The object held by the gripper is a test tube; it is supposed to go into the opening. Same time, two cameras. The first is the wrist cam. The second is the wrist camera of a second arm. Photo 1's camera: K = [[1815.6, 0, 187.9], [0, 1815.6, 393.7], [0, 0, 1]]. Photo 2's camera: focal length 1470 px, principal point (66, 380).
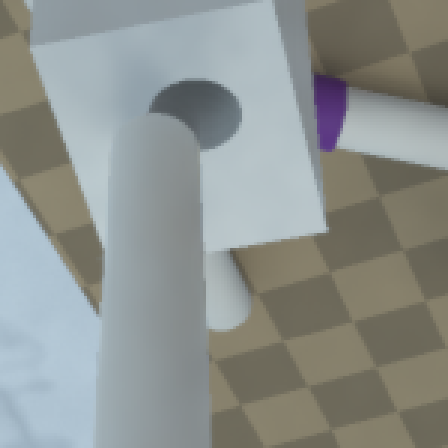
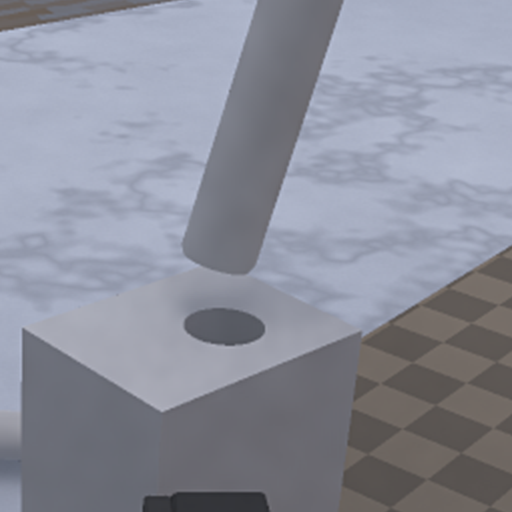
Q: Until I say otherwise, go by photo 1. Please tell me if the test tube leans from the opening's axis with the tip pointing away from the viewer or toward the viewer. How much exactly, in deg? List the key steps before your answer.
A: If it were straight, the test tube would be seen about 41° from end-on
It's seen about 25° from end-on
Its tail end leans 41 - 25 = 16° toward the viewer, so its tip points away from the viewer
Final answer: away, 16 degrees

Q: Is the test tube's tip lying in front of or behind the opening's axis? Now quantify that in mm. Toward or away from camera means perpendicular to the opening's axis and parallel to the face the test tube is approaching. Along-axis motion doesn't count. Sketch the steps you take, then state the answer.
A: Photo 1: tip at (155, 151), opening at (195, 116)
Photo 2: tip at (216, 261), opening at (224, 326)
Let g be the gap along the axis, d the offset away from photo 1's camera, and s the offset to the right in photo 1
s ≈ -4.4 mm
In photo 1 it looks 3.6 mm out along the axis: 0.64 g + 0.77 d + 0.01 s = 3.6
In photo 2 it looks 8.0 mm out along the axis: 0.89 g - 0.25 d - 0.38 s = 8.0
Solving: g = 6.8 mm, d = -1.0 mm
Final answer: in front, 1.0 mm

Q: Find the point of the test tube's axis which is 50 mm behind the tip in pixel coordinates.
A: (152, 410)

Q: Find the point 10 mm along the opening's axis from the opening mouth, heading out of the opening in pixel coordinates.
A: (197, 177)

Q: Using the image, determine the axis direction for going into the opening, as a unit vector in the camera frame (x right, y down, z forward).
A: [-0.02, -0.75, 0.67]

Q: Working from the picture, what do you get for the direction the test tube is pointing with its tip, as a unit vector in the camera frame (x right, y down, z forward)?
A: [-0.01, -0.54, 0.84]

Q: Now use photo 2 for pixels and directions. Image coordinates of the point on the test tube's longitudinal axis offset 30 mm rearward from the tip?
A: (292, 25)

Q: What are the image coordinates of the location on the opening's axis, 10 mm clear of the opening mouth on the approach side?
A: (230, 253)

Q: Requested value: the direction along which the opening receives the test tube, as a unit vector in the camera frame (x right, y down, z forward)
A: [-0.02, 0.87, 0.49]

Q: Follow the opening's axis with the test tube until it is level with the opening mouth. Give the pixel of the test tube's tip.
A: (212, 310)

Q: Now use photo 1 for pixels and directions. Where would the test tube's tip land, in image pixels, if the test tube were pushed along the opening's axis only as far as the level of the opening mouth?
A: (154, 110)

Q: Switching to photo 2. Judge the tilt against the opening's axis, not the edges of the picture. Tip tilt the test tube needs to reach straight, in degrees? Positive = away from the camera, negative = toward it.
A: +9°

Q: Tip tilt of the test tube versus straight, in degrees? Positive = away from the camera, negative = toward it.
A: -9°
